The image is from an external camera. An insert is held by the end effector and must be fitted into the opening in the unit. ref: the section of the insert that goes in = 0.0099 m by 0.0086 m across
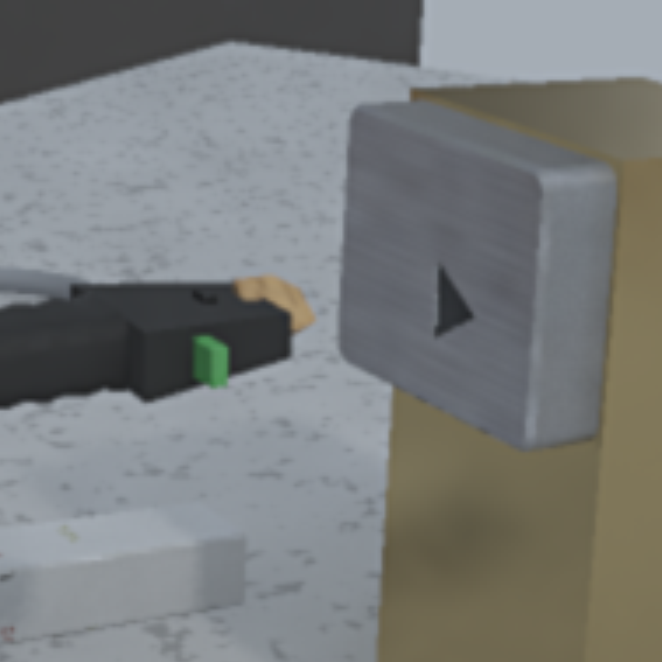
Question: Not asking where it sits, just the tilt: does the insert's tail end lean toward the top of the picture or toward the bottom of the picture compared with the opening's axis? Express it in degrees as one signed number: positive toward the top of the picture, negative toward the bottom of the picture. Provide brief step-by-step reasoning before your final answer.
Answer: Leading end at (305,313)
30 mm back along its center line: (82,345)
If it were straight, that would be at (90,337)
The difference has a component of 6.6 px toward the bottom of the picture
At about 8.22 px/mm, that's 6.6 / 8.22 = 0.8 mm
Its tail end leans asin(0.8 / 30) = 2° that way, so its leading end points toward the top of the picture
Answer: -2

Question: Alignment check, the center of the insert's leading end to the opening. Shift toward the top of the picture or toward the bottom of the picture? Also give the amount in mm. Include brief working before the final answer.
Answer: Leading end at (305,313), opening at (448,305)
Gap along the axis ≈ 25.1 mm
Pushed straight in, it lands at (467,295)
Its miss has a component of 8.0 px toward the top of the picture
Scale that way ≈ 7.38 px/mm
Offset = 8.0 / 7.38 = 1.1 mm
Answer: down, 1.1 mm

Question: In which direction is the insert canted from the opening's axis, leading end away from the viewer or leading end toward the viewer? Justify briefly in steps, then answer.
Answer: If it were straight, the insert would be seen about 60° from end-on
It's seen about 65° from end-on
Its tail end leans 65 - 60 = 5° away from the viewer, so its leading end points toward the viewer
Answer: toward

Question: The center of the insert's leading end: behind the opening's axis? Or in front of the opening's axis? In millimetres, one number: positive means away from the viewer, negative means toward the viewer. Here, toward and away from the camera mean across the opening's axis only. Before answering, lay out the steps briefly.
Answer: Leading end at (305,313), opening at (448,305)
Gap along the axis ≈ 25.1 mm
Pushed straight in, it lands at (467,295)
Its miss has a component of 20.3 px toward the viewer
Scale that way ≈ 4.05 px/mm
Offset = 20.3 / 4.05 = 5.0 mm
Answer: -5.0
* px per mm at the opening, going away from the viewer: 4.0
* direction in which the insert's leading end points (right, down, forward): [0.84, -0.11, 0.53]
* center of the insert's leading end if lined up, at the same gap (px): (287,324)
